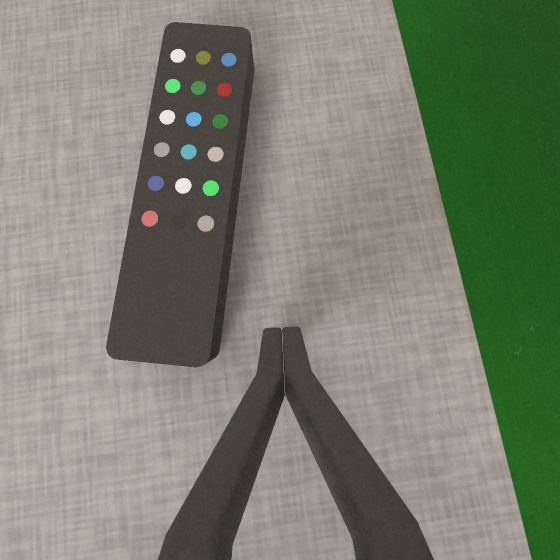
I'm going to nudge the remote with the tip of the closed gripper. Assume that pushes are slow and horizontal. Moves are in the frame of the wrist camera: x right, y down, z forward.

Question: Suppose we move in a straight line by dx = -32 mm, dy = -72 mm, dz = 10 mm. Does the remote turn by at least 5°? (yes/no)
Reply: no
